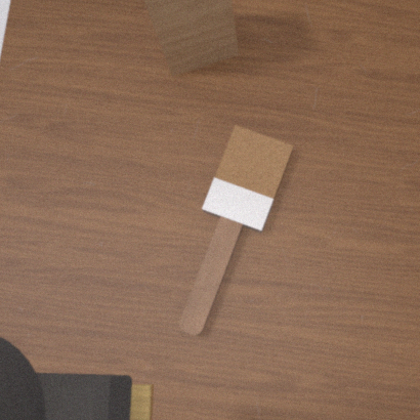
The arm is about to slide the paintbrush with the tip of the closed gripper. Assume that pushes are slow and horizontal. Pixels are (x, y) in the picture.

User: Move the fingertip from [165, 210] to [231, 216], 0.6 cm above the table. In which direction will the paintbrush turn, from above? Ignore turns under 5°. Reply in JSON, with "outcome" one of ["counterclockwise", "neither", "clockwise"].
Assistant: {"outcome": "neither"}
